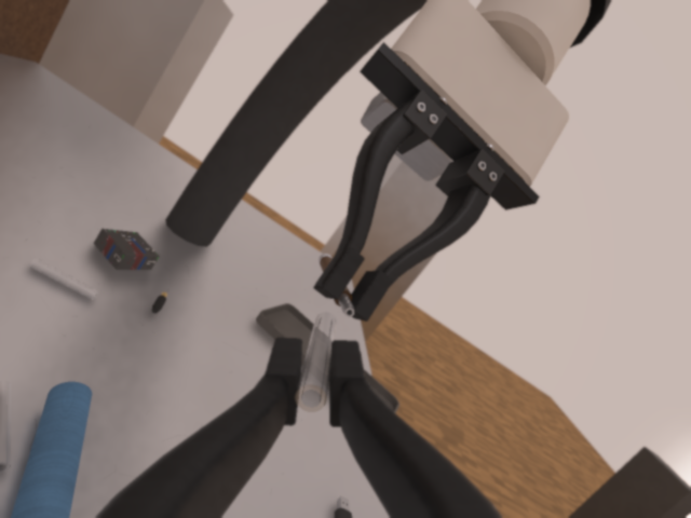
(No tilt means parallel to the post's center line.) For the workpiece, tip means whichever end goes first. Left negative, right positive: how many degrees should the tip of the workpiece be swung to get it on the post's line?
-10°

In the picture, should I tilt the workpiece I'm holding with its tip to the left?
Yes

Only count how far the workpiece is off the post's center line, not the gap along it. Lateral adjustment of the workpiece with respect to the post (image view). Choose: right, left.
Right

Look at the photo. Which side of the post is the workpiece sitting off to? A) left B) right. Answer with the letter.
A
